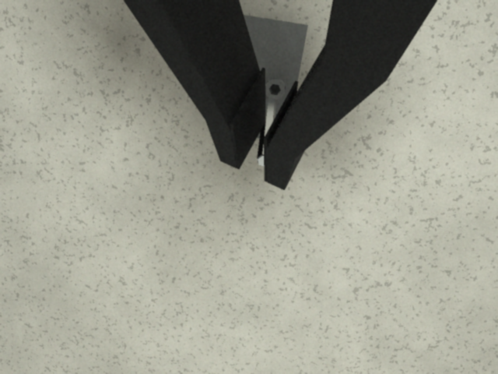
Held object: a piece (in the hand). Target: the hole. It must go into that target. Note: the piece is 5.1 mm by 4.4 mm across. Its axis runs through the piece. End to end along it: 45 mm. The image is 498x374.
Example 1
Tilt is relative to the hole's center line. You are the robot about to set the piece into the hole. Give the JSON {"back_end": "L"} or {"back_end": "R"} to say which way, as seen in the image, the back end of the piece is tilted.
{"back_end": "R"}
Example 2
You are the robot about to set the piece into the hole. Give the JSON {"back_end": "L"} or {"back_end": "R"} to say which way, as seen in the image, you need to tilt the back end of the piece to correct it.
{"back_end": "L"}
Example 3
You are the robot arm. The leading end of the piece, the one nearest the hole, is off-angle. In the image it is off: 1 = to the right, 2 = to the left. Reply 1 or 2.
2
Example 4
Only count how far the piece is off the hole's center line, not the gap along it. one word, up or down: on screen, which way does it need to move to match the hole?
up
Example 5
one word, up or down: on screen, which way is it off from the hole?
down
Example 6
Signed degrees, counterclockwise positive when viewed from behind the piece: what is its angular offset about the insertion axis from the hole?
-10
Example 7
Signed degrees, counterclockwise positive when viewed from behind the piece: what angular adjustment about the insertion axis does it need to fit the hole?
+10
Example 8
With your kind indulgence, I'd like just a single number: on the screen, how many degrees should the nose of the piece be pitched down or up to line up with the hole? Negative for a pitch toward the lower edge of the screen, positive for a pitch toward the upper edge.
-14°
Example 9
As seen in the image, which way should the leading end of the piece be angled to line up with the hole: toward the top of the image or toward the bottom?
bottom
